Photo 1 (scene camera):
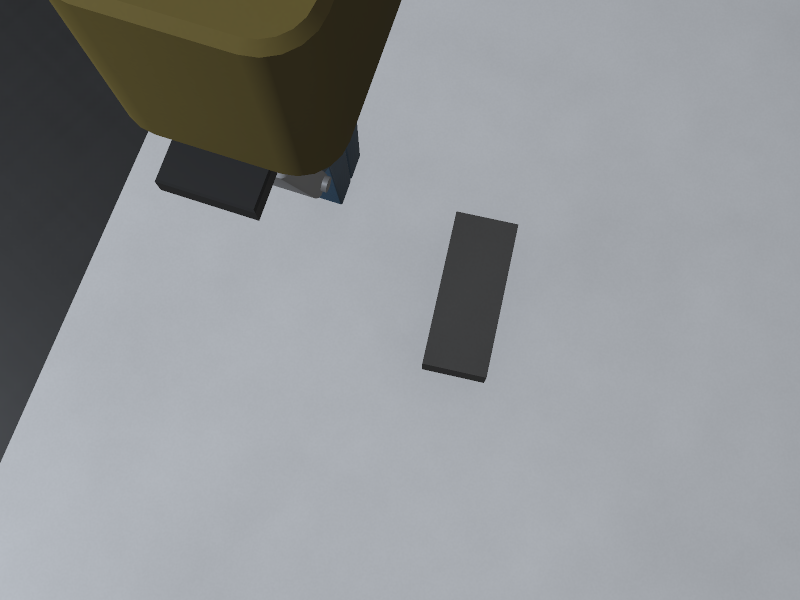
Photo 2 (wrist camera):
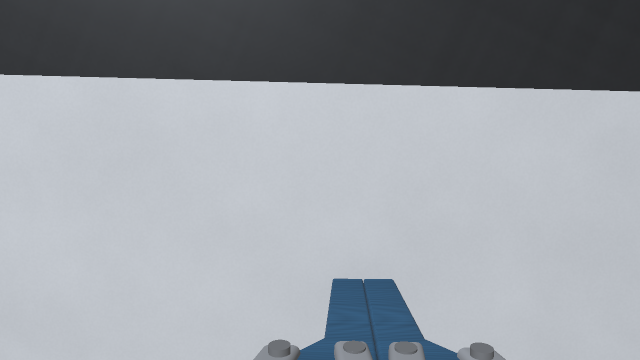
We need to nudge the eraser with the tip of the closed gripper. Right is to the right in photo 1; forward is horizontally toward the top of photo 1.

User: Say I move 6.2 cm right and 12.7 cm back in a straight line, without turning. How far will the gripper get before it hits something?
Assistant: About 5.8 cm
